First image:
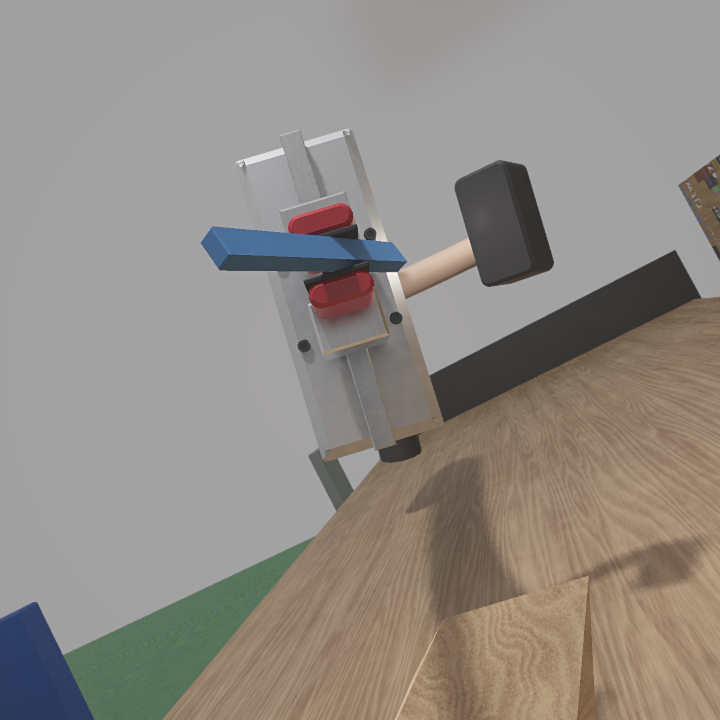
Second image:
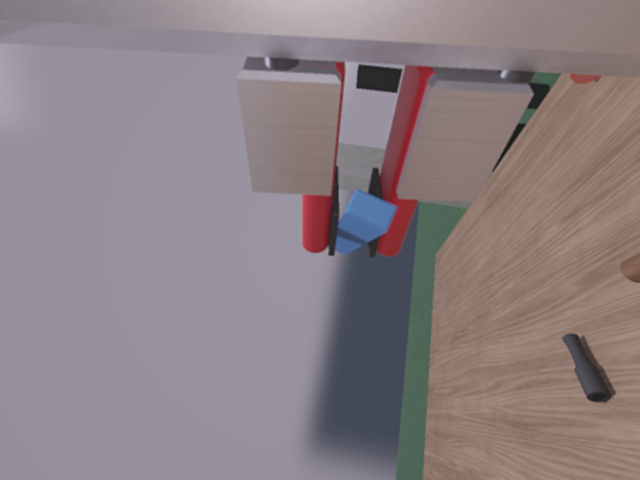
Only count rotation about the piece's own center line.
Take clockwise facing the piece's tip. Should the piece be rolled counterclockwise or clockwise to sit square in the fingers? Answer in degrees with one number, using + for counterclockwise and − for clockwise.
-22
